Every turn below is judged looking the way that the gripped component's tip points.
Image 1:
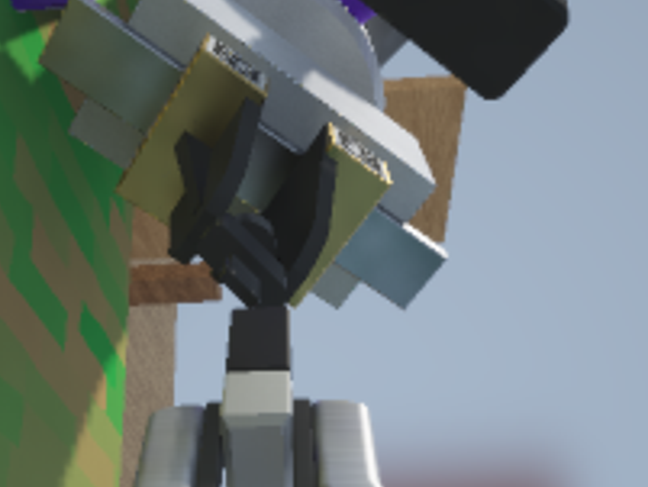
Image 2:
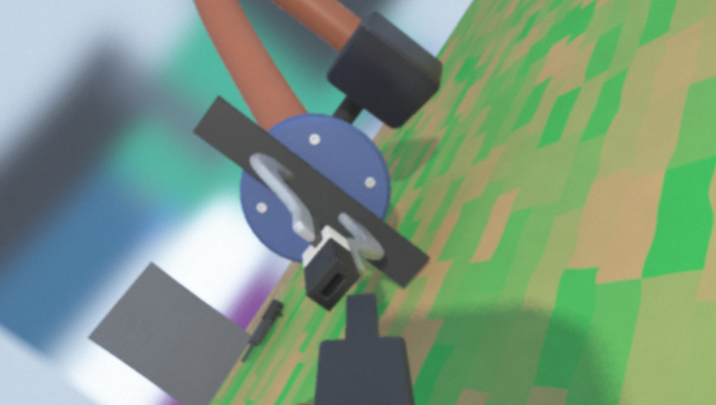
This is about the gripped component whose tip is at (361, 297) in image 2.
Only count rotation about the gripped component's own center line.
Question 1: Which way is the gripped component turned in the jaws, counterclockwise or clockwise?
Counterclockwise
